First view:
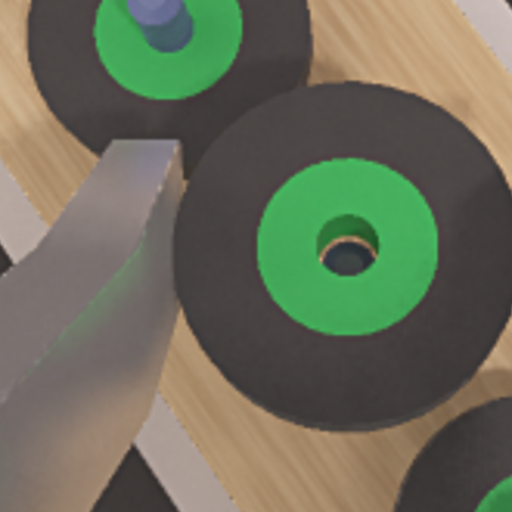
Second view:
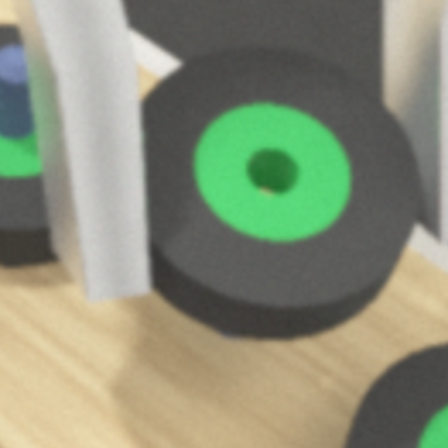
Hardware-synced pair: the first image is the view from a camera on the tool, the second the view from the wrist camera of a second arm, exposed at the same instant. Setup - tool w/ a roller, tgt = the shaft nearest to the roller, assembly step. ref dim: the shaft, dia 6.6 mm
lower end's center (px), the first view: [348, 265]
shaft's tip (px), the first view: [348, 267]
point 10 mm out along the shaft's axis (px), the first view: [348, 258]
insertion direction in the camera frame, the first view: [-0.01, 0.21, 0.98]
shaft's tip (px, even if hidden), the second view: [255, 222]
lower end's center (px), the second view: [258, 211]
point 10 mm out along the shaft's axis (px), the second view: [267, 174]
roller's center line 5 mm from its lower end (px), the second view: [265, 191]
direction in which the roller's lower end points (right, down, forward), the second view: [-0.12, 0.53, 0.84]
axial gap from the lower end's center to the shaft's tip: 2.2 mm
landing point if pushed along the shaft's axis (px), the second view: [255, 222]
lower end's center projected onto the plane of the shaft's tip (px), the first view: [348, 267]
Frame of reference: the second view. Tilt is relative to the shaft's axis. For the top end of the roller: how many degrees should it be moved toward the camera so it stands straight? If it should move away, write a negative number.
-6°
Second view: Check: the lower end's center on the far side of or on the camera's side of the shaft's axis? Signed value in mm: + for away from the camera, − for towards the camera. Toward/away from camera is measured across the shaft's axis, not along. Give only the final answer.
0.0
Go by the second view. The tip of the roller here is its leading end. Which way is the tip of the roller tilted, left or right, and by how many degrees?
Left, 3 degrees
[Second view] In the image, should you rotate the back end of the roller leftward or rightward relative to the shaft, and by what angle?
Leftward, 3°
